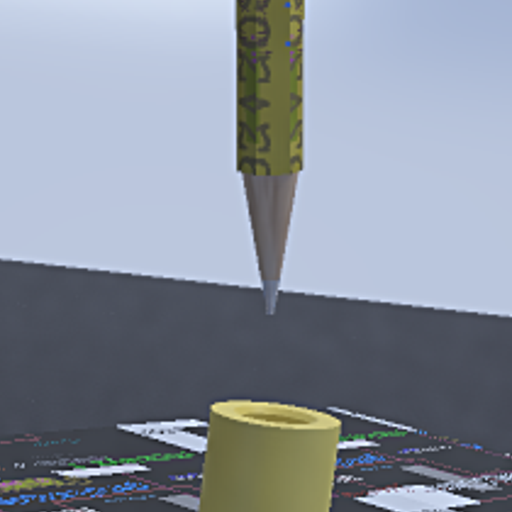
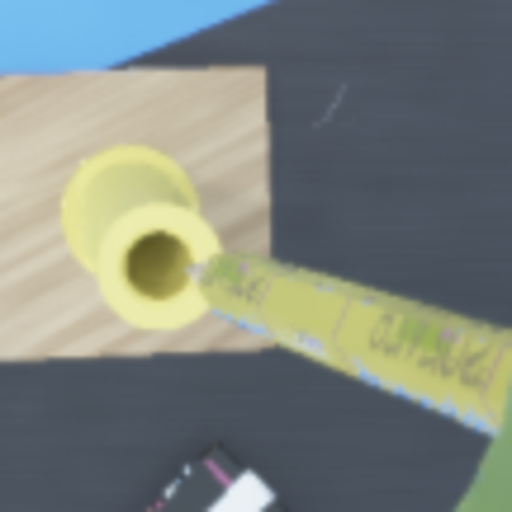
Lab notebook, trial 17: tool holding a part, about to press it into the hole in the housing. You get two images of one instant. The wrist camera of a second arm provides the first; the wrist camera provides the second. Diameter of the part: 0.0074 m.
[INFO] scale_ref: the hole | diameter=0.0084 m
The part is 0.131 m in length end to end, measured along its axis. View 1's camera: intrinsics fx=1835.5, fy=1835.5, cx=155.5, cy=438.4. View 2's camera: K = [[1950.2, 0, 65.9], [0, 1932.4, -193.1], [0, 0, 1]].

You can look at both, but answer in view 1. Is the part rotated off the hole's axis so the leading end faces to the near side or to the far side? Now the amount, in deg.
far side, 6 deg

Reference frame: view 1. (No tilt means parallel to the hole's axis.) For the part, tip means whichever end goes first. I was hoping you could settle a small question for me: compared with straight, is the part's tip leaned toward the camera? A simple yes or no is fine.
No

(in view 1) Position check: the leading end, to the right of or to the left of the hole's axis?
left

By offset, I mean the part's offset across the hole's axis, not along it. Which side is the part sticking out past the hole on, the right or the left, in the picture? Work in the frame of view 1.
left

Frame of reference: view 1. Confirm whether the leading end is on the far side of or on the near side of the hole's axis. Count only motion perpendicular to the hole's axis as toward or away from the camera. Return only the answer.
near side

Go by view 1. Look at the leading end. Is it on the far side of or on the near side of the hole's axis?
near side

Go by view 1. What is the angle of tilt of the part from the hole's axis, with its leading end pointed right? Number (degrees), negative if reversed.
7

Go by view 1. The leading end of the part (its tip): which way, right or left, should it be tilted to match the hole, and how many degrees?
Left, 7°

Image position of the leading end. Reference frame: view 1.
(270, 313)

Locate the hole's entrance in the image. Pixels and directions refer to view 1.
(275, 414)

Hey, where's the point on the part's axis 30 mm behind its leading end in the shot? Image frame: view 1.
(270, 43)

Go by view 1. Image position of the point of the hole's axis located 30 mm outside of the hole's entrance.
(308, 153)

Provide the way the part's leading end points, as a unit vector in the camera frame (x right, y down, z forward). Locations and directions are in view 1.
[0.02, 0.96, 0.29]

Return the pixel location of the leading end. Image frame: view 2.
(190, 269)

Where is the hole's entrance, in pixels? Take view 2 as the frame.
(160, 266)

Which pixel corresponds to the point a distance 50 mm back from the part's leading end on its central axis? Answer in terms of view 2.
(333, 321)

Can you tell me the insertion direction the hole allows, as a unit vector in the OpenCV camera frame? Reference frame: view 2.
[-0.06, 0.04, 1.00]

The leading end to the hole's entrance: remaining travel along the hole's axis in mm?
12 mm

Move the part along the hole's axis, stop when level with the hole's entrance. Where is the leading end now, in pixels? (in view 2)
(178, 250)

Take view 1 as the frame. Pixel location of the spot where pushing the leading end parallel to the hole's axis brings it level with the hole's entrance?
(257, 415)
